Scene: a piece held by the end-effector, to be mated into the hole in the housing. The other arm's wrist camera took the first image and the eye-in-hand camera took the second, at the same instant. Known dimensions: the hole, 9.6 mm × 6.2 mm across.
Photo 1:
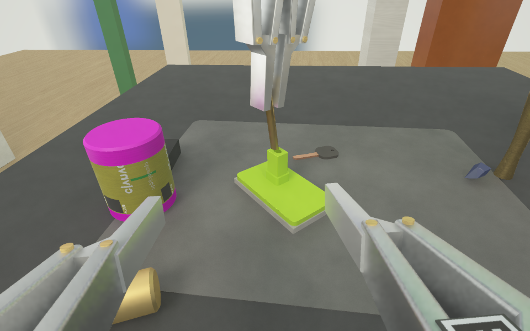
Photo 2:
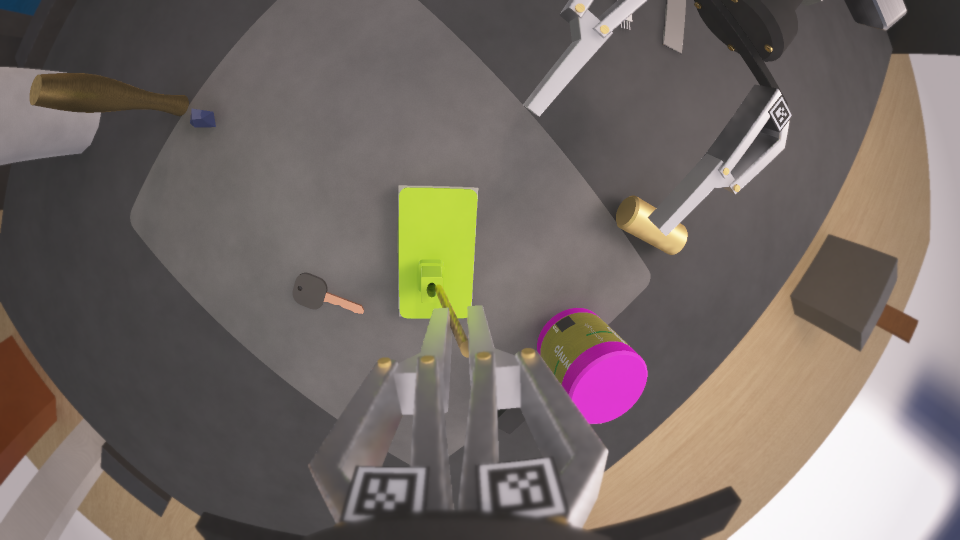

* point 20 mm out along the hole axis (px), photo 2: (432, 302)
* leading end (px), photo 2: (439, 290)

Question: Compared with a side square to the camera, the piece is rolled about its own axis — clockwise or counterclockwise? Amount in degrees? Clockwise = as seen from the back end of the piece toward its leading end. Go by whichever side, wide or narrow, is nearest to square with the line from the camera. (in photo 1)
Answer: Hard to tell from this view: probably between 45.0° clockwise and 7.0° counterclockwise. I'd look again from closer, or from another side.
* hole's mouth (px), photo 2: (431, 290)

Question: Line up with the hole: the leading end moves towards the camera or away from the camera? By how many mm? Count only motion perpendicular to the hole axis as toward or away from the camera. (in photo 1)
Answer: 4.1 mm away

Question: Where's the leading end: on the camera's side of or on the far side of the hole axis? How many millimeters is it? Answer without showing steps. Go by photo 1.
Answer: 4.1 mm to the camera's side
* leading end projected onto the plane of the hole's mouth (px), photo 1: (274, 153)

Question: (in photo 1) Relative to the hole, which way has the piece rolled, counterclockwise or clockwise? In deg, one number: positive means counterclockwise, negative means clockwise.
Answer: 20.1

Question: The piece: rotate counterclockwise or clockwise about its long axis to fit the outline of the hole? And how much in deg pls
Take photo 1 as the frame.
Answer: 20.1° clockwise
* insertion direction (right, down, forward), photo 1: [0.01, 0.84, 0.53]
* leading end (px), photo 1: (274, 148)

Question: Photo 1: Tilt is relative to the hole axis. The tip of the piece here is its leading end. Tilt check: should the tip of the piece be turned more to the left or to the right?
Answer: left
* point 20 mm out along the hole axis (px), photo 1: (277, 132)
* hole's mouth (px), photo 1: (277, 150)
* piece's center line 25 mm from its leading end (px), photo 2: (447, 307)

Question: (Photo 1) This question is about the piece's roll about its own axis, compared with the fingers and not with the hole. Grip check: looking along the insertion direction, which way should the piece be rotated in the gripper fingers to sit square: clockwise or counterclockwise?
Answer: Clockwise

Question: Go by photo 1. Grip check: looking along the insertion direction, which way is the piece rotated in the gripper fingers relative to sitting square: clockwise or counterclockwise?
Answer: Counterclockwise
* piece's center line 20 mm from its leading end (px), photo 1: (272, 130)
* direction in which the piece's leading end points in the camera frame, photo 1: [0.13, 0.81, 0.58]
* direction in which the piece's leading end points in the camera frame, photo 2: [-0.28, -0.34, 0.90]

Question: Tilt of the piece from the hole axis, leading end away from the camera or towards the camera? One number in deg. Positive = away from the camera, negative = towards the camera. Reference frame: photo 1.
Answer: 3.4

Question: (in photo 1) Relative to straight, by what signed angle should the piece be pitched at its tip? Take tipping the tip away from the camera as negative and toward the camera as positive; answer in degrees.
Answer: +3.4°
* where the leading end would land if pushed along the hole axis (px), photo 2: (439, 287)
